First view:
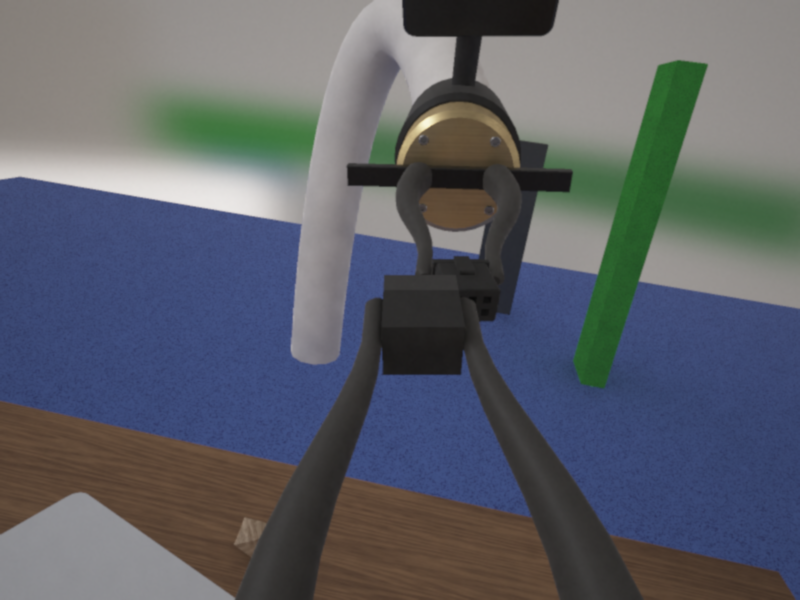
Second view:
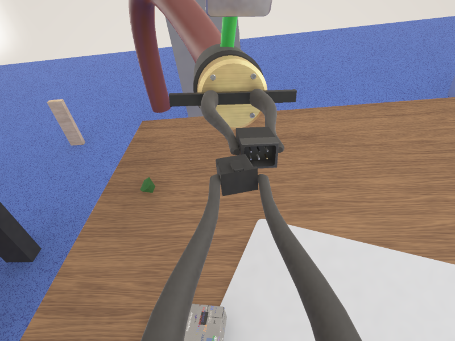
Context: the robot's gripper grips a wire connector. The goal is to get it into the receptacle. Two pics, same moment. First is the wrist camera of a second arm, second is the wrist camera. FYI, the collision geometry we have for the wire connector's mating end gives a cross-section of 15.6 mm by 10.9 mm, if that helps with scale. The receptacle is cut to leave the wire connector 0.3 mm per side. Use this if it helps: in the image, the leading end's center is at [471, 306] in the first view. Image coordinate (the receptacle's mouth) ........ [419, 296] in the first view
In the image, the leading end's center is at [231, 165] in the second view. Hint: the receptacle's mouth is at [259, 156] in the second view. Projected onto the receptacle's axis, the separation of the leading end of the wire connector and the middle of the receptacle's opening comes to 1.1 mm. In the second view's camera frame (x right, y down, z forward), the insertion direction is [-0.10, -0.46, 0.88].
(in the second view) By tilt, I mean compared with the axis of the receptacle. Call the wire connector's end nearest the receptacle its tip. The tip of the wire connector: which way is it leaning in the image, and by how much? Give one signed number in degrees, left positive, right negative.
7°
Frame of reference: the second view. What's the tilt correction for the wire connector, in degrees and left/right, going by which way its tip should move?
7° right
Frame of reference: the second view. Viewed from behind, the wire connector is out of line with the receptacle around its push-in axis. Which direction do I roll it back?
Clockwise
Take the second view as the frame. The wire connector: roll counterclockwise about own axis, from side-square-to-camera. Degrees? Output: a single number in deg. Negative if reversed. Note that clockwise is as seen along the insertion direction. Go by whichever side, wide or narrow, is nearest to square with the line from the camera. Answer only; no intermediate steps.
-20
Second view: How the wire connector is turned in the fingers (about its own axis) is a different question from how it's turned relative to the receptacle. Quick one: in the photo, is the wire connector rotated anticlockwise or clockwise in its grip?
It's rotated anticlockwise in its grip.
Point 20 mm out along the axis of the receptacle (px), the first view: [417, 261]
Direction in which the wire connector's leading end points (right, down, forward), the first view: [0.12, 0.54, -0.83]
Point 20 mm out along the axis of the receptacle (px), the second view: [268, 175]
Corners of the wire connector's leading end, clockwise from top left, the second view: [215, 158], [245, 153], [246, 172], [217, 177]
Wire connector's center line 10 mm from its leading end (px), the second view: [236, 174]
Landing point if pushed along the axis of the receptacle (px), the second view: [231, 164]
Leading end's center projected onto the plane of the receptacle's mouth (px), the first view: [471, 308]
